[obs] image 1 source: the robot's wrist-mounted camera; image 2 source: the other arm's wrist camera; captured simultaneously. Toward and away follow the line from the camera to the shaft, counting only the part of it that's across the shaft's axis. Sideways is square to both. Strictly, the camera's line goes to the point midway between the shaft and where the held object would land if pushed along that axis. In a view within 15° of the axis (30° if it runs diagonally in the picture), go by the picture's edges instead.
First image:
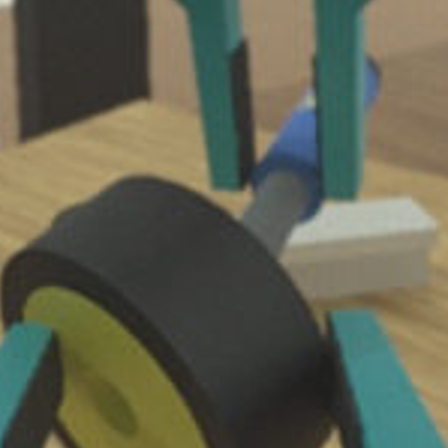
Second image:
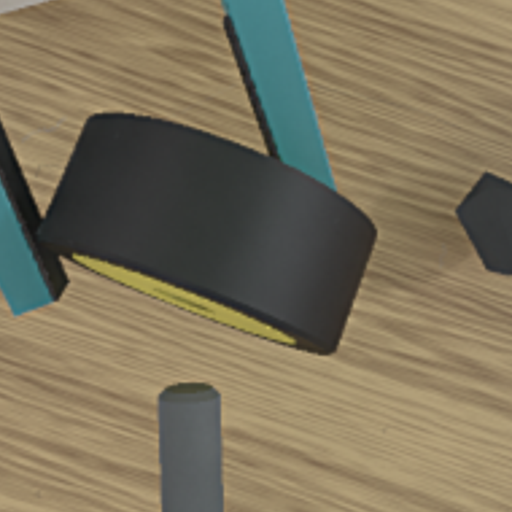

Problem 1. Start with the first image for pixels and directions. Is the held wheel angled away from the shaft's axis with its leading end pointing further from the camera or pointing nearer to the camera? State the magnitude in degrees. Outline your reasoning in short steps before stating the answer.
Leading end at (206, 313)
10 mm back along its center line: (159, 359)
If it were straight, that would be at (181, 354)
The difference has a component of 21.8 px further from the camera
At about 5.93 px/mm, that's 21.8 / 5.93 = 3.7 mm
Its tail end leans asin(3.7 / 10) = 22° that way, so its leading end points nearer to the camera
Answer: nearer, 22 degrees

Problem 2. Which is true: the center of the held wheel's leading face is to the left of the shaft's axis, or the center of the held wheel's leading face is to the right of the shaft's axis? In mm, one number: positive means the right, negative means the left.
-1.0

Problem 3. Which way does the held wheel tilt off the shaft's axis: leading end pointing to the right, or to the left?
right

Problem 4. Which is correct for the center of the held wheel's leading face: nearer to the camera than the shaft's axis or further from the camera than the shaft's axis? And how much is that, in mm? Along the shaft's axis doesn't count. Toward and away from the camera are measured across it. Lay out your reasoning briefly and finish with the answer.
The first image: leading end at (206, 313), shaft at (234, 278)
The second image: leading end at (184, 301), shaft at (188, 387)
Let g be the gap along the axis, d the offset away from the first image's camera, and s the offset to the right in the first image
s ≈ -1.0 mm
In the first image it looks 6.3 mm out along the axis: 0.58 g + 0.82 d = 6.3
In the second image it looks 12.9 mm out along the axis: 0.97 g + 0.19 d + 0.13 s = 12.9
Solving: g = 13.8 mm, d = -2.1 mm
Answer: nearer, 2.1 mm
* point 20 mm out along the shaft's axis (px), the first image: (191, 352)
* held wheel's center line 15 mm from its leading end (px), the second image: (220, 210)
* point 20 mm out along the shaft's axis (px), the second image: (184, 259)
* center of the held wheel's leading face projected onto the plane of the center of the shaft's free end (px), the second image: (187, 391)
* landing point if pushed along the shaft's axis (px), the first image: (234, 266)
